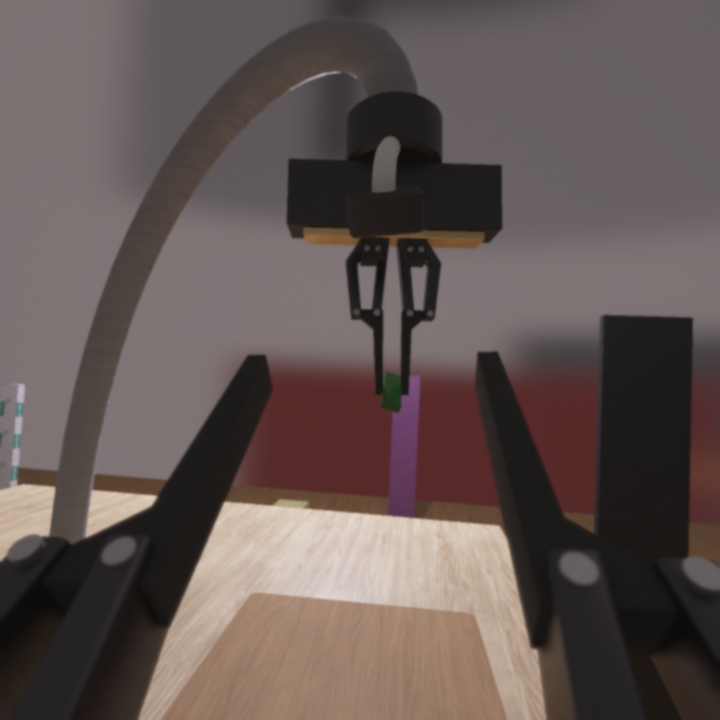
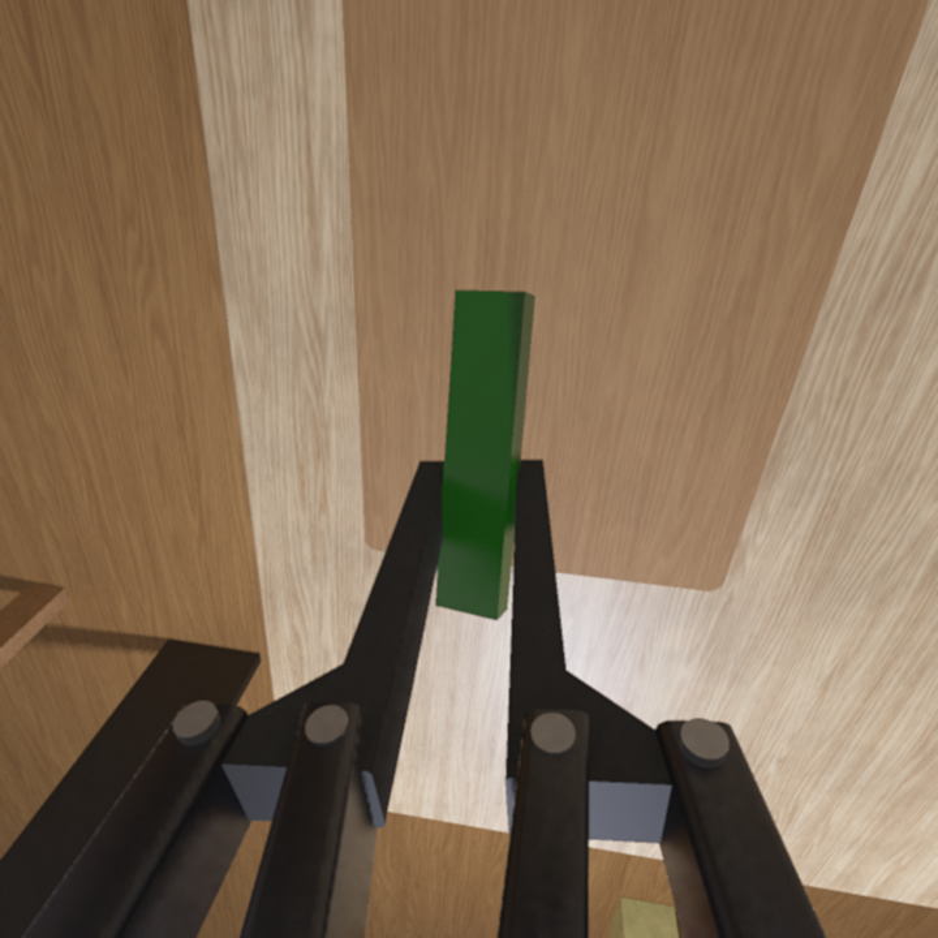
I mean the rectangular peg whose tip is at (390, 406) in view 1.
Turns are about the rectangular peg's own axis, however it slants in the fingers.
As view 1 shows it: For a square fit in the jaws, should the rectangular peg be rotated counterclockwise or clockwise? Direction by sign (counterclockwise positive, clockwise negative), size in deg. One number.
16.3
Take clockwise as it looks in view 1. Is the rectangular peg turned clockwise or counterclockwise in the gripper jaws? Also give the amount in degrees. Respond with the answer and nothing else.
16.3 deg clockwise
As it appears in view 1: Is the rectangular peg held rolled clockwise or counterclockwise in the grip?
Clockwise
